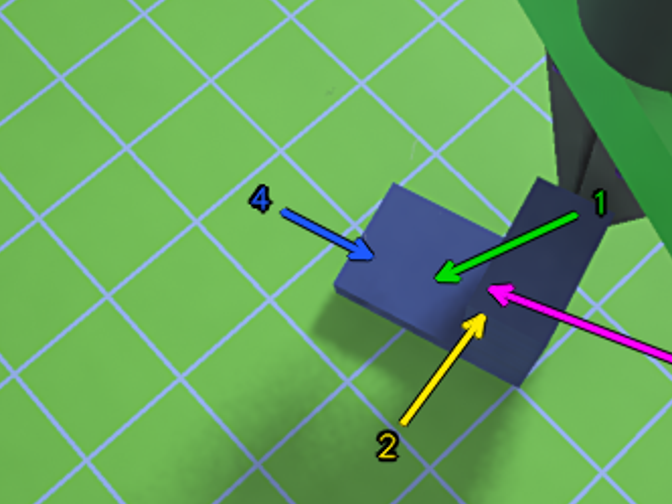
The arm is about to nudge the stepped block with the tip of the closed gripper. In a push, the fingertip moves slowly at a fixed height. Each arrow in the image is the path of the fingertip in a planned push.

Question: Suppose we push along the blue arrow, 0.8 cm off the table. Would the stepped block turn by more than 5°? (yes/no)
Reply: no
